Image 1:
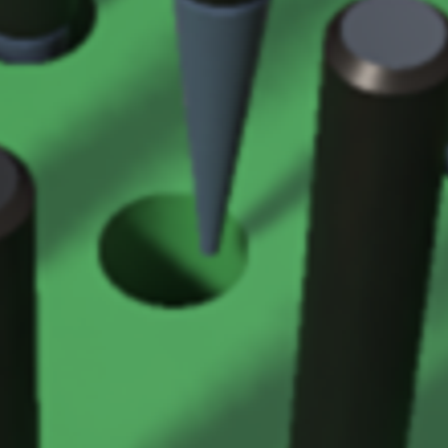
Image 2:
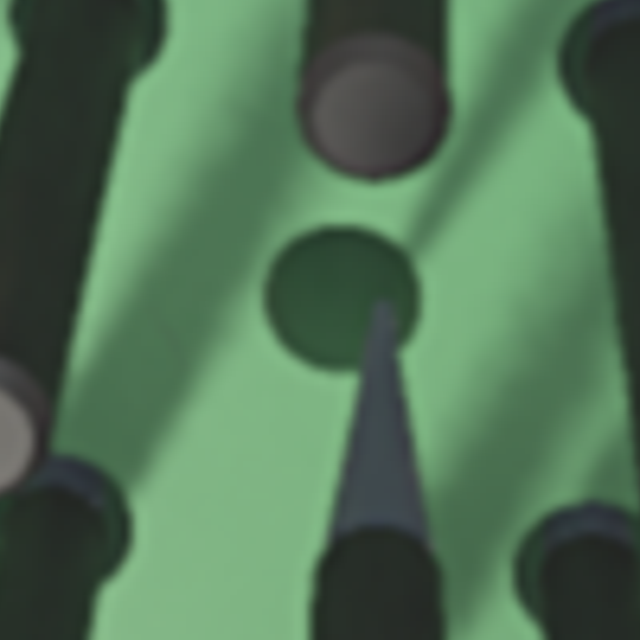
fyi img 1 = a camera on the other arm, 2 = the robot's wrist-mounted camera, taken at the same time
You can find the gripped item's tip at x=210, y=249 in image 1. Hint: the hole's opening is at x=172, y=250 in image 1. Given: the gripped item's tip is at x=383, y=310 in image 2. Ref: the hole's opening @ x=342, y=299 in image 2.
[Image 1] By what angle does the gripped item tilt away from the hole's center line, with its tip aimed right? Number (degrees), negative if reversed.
0
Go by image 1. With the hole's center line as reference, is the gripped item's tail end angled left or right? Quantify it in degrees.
0°
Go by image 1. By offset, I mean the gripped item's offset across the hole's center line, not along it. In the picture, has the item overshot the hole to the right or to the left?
It has overshot to the right.
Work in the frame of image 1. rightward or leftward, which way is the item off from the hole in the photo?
rightward
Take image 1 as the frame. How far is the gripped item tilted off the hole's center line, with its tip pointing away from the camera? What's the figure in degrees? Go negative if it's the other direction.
0
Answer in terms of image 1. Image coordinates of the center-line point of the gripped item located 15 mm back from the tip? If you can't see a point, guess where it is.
x=216, y=109
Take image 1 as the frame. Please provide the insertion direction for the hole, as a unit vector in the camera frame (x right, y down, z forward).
[0.06, 0.61, 0.79]
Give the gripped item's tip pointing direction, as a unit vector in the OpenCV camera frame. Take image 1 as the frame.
[0.06, 0.61, 0.79]
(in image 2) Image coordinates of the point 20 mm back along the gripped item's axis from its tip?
x=379, y=489
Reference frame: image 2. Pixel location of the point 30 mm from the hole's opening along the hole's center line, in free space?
x=329, y=581
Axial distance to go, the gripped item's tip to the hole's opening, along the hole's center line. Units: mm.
1.1 mm
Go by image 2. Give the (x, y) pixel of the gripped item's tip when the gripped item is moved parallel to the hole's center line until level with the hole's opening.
x=383, y=301
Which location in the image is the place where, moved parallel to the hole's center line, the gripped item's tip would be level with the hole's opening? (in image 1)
x=209, y=259
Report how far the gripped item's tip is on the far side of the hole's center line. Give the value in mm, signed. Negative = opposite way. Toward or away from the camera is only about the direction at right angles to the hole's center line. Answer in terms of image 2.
0.0
